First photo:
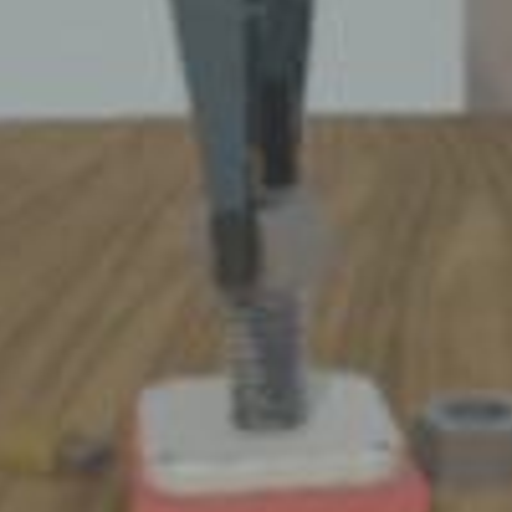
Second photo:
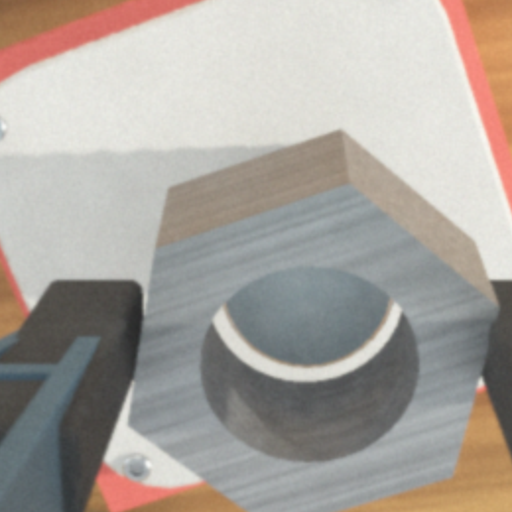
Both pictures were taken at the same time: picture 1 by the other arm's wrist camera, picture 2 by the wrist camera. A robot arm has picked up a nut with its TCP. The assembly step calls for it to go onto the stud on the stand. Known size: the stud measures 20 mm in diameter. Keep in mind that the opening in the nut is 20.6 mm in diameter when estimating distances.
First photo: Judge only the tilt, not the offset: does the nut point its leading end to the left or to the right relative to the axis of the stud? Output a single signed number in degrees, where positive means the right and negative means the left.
8
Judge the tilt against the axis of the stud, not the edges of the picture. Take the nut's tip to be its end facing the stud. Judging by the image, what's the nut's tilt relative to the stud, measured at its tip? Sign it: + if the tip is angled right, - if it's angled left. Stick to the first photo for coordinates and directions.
8°
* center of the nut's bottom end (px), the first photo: (265, 273)
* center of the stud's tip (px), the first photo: (265, 288)
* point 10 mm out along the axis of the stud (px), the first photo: (264, 247)
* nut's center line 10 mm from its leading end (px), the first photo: (259, 233)
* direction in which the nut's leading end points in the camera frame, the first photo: [0.17, 0.96, 0.20]
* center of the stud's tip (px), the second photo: (307, 285)
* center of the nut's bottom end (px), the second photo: (305, 294)
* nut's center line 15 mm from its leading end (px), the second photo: (309, 358)
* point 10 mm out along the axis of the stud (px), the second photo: (307, 312)
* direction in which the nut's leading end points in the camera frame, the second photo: [-0.01, -0.42, 0.91]
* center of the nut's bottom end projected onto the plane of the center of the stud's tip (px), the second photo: (306, 285)
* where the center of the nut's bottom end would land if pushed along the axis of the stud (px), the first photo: (266, 288)
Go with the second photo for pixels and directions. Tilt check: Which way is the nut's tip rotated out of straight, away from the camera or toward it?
The tip is rotated 8° toward the camera.
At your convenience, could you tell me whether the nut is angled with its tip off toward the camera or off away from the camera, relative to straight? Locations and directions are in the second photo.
Toward
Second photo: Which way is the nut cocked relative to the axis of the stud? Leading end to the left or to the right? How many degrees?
left, 1°
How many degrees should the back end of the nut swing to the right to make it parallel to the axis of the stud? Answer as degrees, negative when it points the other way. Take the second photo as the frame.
-1
